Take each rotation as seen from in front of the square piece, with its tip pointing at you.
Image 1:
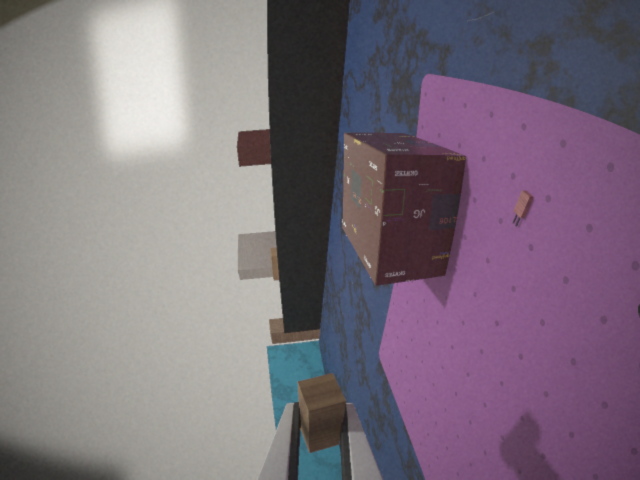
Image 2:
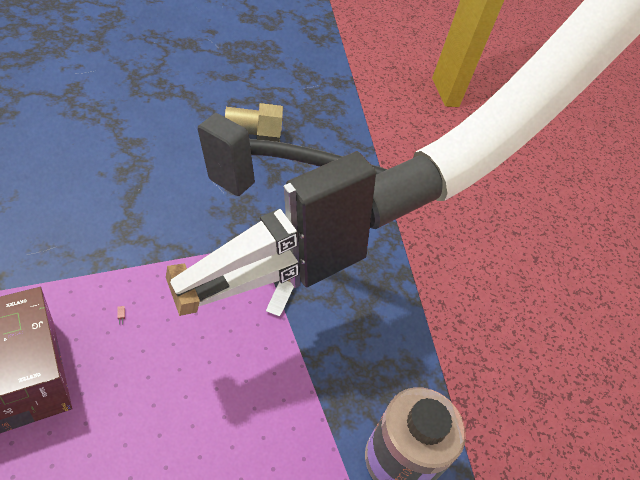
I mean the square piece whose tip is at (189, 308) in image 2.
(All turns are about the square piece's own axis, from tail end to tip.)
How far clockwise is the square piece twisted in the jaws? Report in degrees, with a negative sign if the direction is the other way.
+19
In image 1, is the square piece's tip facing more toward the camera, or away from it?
Away
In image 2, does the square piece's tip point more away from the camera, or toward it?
Toward
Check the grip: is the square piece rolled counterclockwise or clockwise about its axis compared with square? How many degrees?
Clockwise, 19 deg
